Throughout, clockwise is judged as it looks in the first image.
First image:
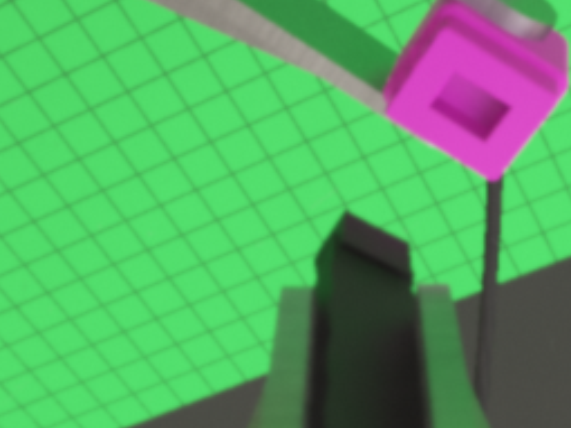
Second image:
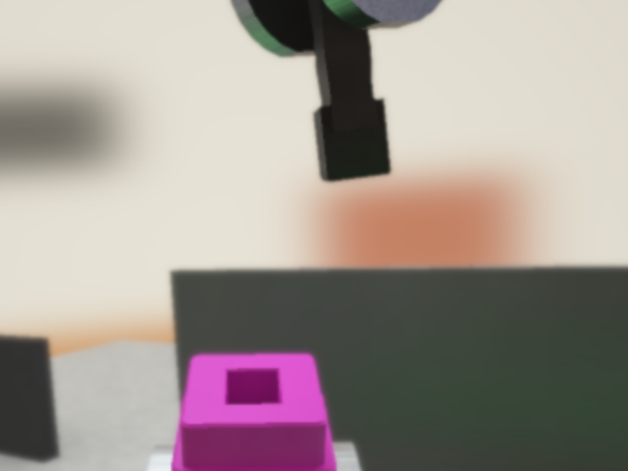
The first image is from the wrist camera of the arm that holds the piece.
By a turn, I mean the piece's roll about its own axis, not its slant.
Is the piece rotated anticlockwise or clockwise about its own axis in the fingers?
Clockwise
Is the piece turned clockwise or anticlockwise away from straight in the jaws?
Clockwise
